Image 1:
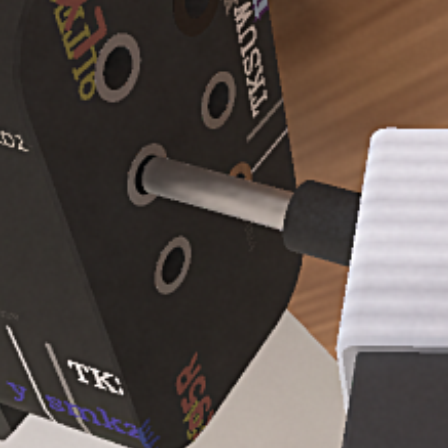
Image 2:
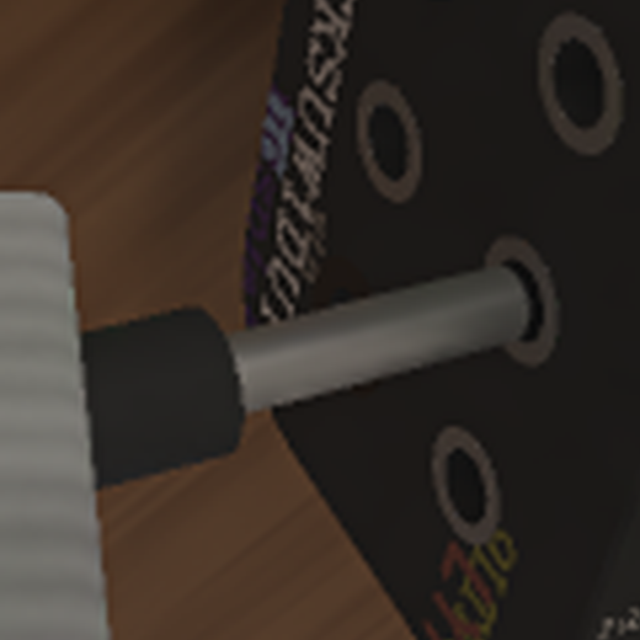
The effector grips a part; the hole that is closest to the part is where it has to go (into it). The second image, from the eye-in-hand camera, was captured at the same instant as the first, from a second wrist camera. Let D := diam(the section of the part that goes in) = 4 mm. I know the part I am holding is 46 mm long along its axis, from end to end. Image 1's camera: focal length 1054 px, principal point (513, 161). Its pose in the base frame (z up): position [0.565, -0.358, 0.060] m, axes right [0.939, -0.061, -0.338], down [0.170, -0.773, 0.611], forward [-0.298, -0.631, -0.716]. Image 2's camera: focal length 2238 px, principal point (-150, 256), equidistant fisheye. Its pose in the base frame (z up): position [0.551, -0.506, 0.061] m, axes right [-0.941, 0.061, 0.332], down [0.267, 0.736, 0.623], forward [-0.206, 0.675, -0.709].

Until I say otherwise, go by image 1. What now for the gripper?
It's lined up and straight, so guide it straight in.
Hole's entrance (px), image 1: (147, 174)
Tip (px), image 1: (149, 173)
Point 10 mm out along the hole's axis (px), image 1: (230, 197)
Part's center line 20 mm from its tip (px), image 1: (319, 220)
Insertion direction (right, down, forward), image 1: [-0.94, -0.23, 0.24]
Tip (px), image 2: (515, 300)
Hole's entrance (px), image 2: (520, 300)
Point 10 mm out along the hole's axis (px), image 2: (355, 343)
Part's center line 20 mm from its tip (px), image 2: (171, 390)
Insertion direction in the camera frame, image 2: [0.94, -0.20, 0.26]
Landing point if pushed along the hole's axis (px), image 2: (517, 299)
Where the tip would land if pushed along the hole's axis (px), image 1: (148, 172)
